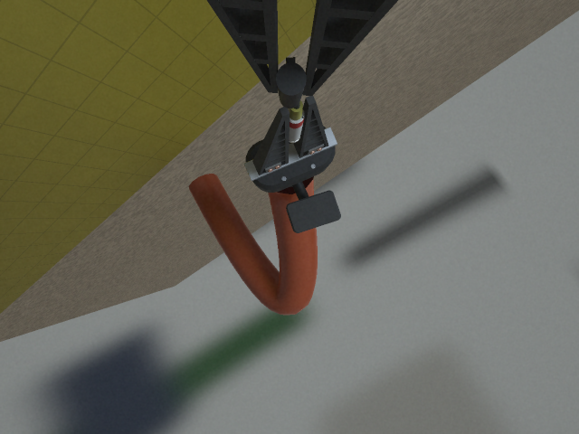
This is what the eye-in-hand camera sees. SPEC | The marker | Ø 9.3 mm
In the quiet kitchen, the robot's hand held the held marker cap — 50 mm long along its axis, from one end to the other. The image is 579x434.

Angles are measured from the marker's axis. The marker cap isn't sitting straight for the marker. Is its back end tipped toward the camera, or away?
Toward
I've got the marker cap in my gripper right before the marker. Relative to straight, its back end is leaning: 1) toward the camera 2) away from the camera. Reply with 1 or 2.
1
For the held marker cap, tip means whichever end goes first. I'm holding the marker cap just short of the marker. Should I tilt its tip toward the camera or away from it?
Toward the camera.
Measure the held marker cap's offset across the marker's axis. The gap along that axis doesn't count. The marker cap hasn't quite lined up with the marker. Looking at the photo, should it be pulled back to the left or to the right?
It should be pulled back to the right.
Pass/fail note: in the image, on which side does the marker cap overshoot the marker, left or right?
Left
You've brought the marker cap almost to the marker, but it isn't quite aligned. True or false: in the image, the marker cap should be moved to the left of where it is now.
False
